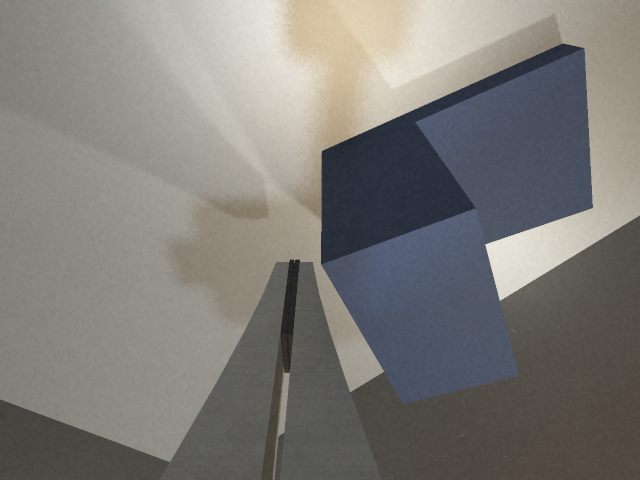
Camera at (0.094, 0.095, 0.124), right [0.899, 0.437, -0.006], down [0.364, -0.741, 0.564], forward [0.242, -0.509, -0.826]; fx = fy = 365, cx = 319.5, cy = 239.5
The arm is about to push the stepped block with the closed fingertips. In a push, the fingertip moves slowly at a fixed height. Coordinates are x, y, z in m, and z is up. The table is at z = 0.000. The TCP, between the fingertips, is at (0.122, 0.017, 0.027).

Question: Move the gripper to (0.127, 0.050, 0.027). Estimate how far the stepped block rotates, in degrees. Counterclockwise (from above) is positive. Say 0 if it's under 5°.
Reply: -26
